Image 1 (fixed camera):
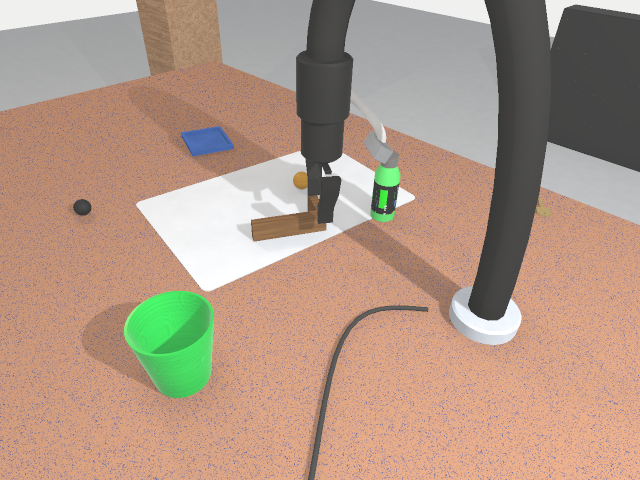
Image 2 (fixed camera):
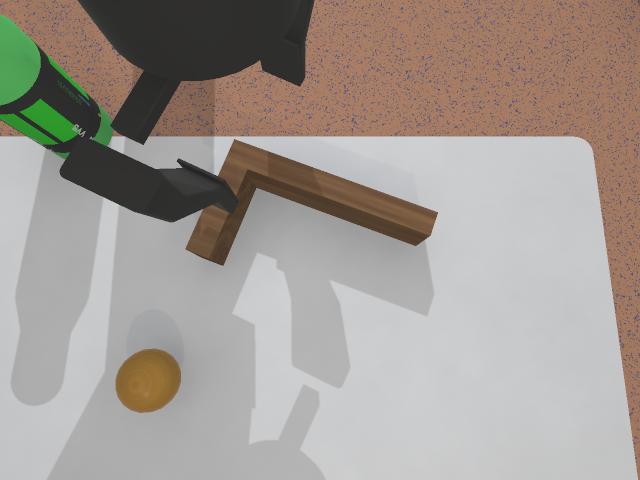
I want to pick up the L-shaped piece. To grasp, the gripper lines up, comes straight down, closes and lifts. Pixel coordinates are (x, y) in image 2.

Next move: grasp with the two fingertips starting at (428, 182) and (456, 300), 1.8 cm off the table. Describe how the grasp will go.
A finger catches its edge, and pushes it aside.
